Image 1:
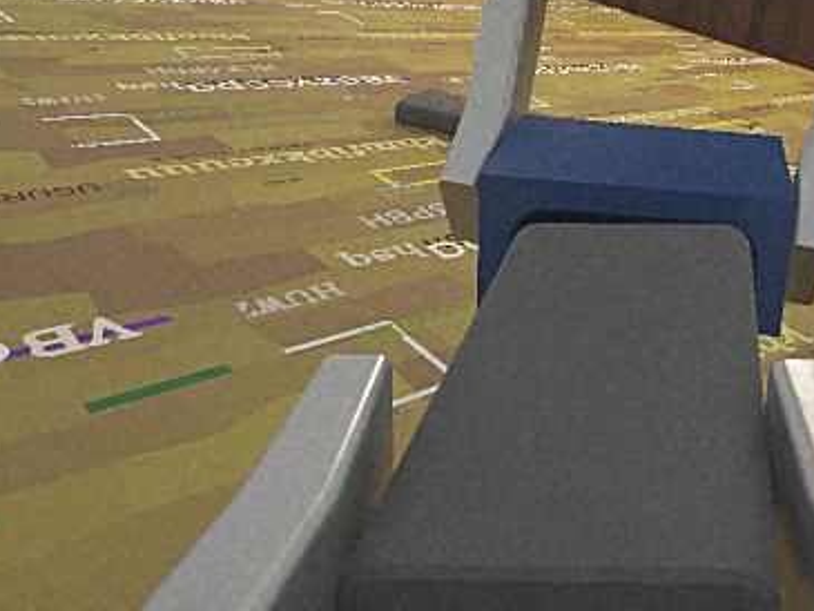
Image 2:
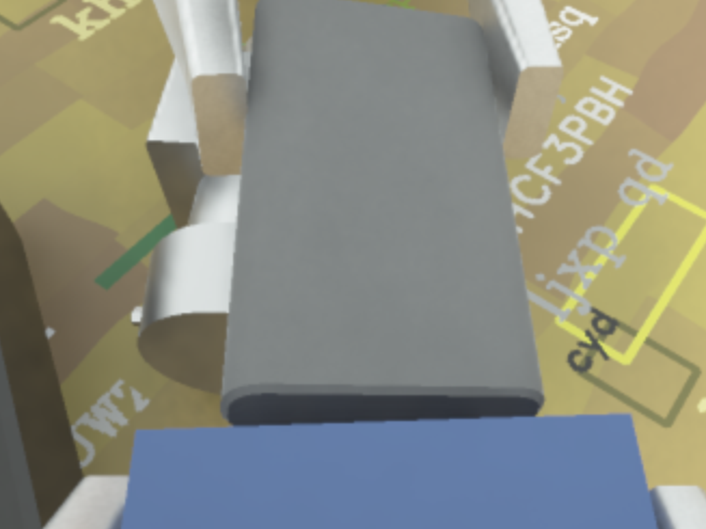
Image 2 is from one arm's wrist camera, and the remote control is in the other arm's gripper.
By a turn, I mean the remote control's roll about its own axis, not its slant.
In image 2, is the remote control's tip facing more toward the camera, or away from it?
Toward

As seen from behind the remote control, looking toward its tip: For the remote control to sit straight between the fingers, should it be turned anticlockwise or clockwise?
Clockwise
